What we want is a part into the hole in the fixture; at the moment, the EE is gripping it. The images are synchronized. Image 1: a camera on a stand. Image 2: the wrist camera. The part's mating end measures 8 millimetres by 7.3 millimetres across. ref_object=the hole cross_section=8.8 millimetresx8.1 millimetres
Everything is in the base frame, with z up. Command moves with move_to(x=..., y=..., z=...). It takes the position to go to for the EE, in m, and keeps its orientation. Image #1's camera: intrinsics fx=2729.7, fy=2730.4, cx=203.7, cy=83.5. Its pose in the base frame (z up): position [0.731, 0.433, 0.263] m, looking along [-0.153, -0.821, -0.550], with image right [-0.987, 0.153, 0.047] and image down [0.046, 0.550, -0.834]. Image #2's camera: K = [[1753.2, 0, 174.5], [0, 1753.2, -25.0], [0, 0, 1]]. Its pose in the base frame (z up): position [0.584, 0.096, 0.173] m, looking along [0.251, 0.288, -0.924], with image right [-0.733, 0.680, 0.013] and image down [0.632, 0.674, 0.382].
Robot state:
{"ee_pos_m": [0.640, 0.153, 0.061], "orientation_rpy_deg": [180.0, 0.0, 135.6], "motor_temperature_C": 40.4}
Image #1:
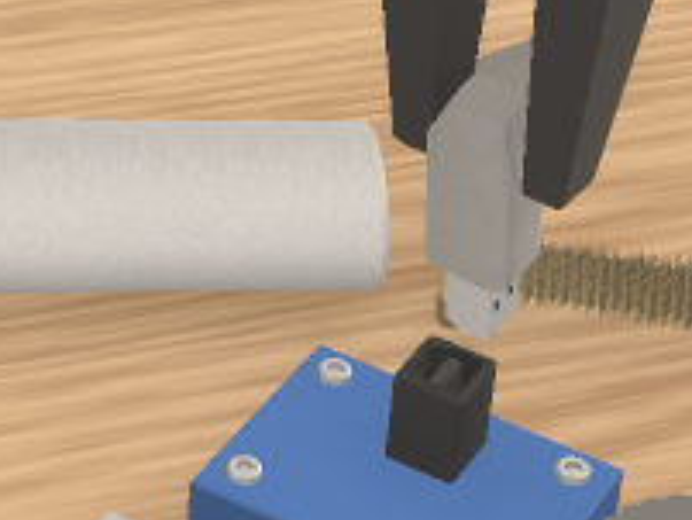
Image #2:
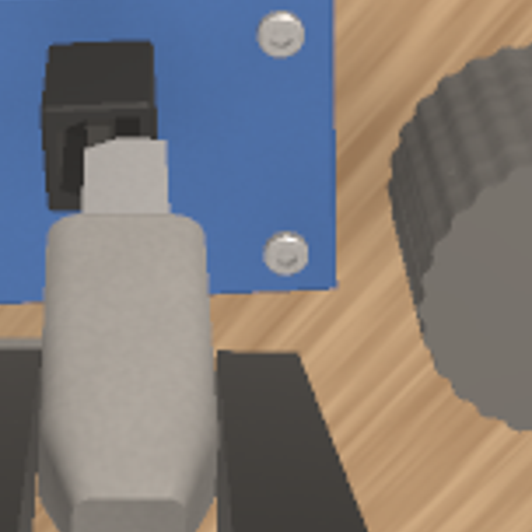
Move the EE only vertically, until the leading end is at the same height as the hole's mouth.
move_to(x=0.640, y=0.153, z=0.053)

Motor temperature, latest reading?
40.4 C

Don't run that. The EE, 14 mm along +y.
move_to(x=0.640, y=0.167, z=0.061)
